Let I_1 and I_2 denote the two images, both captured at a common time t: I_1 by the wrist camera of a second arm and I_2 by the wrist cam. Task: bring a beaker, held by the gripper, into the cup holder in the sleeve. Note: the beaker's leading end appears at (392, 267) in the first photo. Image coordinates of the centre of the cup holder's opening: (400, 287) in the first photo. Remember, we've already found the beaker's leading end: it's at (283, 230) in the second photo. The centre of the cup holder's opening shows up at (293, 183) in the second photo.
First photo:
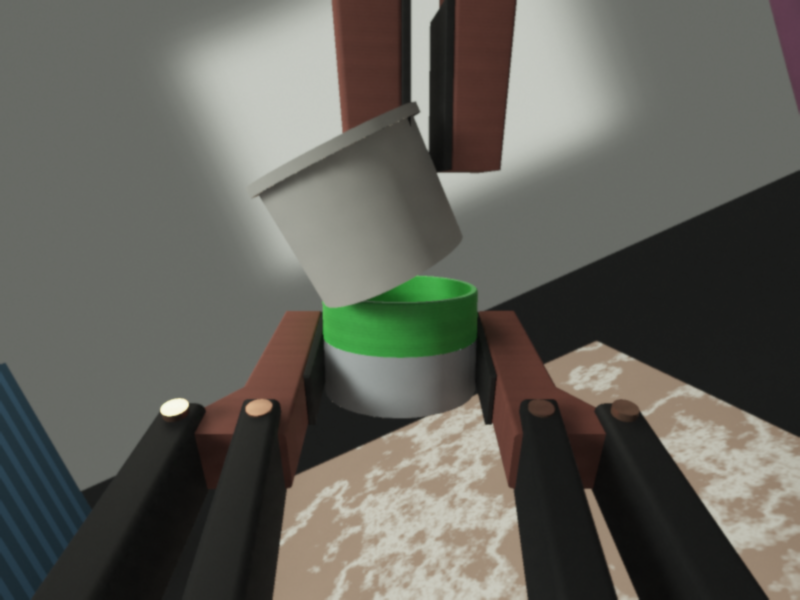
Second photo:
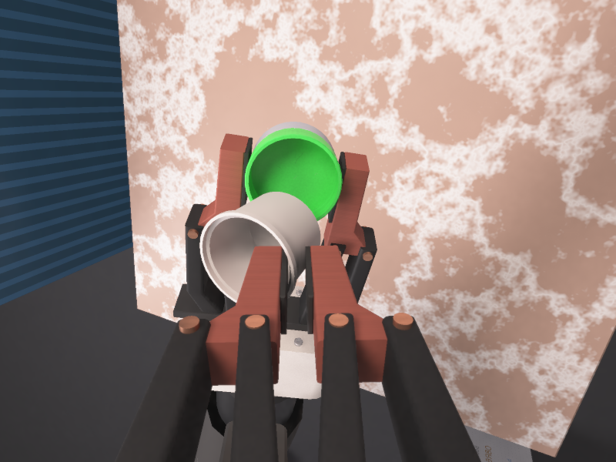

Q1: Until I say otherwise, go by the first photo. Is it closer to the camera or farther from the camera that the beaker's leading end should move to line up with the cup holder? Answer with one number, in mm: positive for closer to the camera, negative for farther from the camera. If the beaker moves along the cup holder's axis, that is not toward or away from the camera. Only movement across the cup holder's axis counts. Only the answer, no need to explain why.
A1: -16.8
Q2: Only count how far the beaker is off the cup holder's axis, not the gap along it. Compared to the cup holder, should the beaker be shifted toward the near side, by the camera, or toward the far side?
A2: Toward the far side, 16.8 mm.
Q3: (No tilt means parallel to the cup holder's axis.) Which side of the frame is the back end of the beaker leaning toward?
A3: Left
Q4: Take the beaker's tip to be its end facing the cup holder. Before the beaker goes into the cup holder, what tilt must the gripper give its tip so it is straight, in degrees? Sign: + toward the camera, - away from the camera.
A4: +5°
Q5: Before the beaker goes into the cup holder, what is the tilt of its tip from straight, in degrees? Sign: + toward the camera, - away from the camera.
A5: -5°
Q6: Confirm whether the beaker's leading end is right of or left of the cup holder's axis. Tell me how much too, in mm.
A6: Left, 1.7 mm
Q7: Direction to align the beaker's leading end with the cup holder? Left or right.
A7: Right
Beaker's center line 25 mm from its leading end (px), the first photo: (334, 153)
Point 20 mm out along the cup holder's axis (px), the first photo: (400, 202)
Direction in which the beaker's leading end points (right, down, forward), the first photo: [0.44, 0.86, 0.27]
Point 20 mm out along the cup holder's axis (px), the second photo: (293, 202)
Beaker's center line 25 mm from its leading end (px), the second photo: (247, 261)
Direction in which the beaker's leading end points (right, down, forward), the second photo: [0.42, -0.41, 0.81]
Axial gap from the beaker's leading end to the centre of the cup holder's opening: 7.1 mm
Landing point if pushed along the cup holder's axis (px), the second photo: (283, 222)
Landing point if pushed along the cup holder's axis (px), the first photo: (392, 301)
